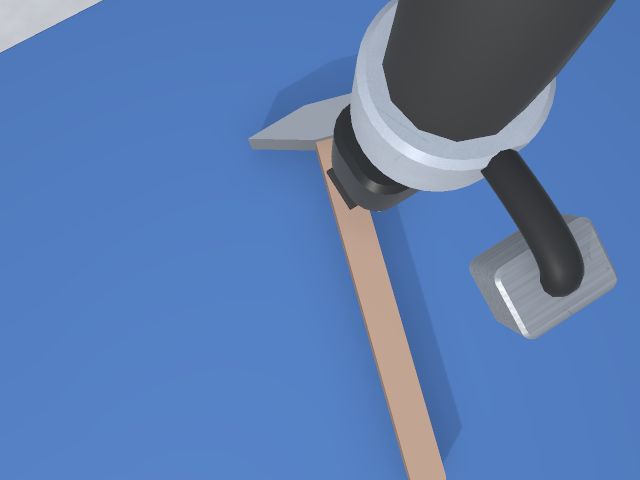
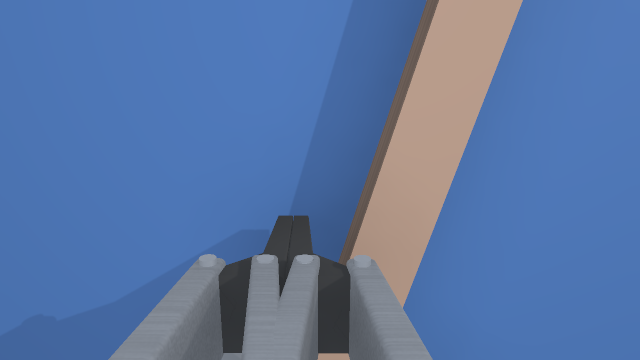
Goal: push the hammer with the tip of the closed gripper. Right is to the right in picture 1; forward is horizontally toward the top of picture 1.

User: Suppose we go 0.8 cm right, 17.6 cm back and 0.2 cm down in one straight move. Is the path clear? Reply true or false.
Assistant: false
